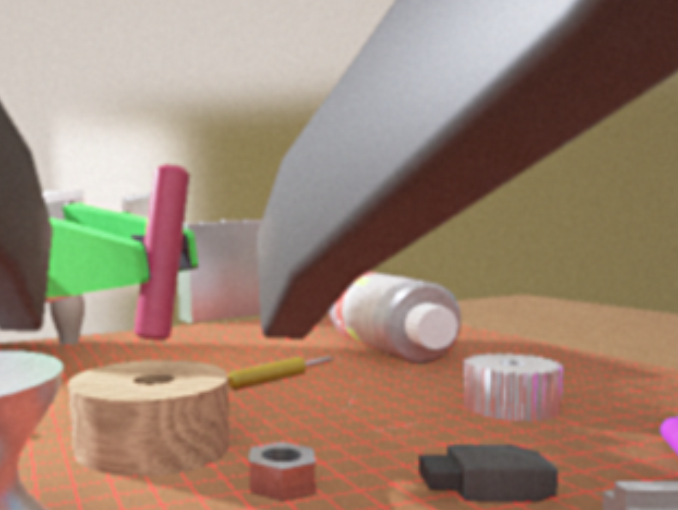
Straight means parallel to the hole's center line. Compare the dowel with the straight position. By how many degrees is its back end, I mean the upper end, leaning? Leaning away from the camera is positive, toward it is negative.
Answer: +8°
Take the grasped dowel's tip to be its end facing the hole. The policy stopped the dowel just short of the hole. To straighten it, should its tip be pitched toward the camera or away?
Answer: Its tip should be pitched away from the camera.
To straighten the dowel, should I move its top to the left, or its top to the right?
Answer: Top to the left
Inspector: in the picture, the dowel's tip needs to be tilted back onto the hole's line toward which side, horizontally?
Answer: Right
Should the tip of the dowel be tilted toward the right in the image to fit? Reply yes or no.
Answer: yes
